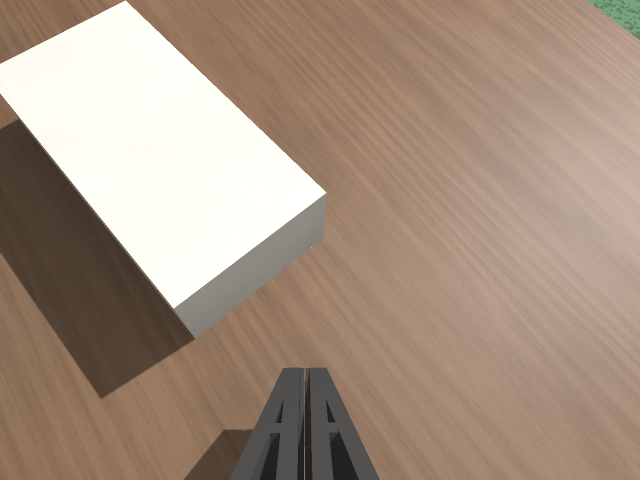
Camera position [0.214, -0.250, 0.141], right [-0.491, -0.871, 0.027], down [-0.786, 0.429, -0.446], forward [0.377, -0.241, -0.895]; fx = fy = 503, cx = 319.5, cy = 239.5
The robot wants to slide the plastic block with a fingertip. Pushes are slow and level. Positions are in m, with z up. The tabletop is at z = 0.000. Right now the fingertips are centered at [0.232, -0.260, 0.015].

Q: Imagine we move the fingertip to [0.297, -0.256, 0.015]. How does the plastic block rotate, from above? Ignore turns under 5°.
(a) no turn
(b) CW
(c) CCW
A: a
